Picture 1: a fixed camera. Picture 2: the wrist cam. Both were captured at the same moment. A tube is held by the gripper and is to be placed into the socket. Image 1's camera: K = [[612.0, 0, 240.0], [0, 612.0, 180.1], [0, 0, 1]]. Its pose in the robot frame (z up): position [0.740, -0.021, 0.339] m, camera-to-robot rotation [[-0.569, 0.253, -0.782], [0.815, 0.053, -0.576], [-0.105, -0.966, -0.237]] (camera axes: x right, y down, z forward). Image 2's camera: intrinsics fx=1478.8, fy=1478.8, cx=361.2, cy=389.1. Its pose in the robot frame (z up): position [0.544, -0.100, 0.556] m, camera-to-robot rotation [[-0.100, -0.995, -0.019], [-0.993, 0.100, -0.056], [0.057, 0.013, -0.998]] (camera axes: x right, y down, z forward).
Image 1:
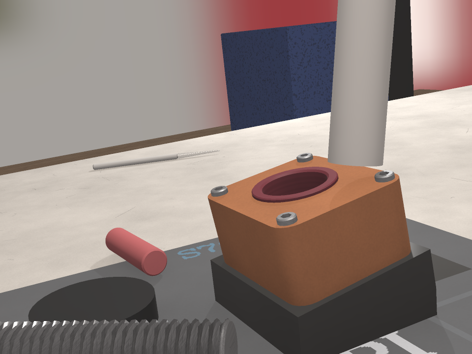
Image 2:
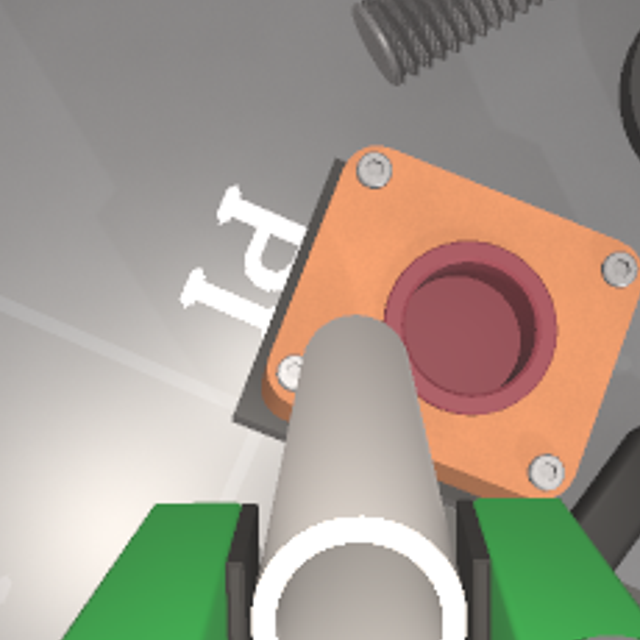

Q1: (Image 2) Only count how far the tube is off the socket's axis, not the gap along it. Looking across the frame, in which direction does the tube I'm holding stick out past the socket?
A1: To the left.
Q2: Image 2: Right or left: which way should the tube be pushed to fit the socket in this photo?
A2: It should be pushed to the right.
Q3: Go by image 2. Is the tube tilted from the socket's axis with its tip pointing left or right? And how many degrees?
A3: 5.6° right
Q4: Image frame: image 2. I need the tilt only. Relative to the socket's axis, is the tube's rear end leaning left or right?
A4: Left
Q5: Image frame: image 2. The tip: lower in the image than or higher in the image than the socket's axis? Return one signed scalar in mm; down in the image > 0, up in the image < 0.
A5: 8.8
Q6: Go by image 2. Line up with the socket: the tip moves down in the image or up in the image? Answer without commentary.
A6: Up
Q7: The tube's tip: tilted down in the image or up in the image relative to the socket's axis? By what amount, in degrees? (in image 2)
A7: 17.3° up
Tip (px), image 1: (355, 163)
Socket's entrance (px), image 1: (294, 181)
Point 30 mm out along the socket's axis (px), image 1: (277, 104)
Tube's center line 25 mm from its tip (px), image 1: (360, 92)
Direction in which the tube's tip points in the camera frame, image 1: [-0.04, 0.99, 0.14]
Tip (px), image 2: (355, 368)
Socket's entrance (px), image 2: (471, 326)
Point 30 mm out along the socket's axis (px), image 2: (504, 298)
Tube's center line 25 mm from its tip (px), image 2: (355, 393)
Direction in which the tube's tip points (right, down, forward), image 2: [-0.01, -0.18, 0.98]
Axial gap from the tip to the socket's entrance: 4.6 mm
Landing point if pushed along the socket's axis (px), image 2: (352, 371)
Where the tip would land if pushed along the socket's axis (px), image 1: (357, 175)
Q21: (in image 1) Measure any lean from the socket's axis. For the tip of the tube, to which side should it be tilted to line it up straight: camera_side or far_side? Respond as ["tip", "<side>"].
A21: ["tip", "far_side"]
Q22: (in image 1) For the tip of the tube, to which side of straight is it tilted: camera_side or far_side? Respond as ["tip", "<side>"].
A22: ["tip", "camera_side"]
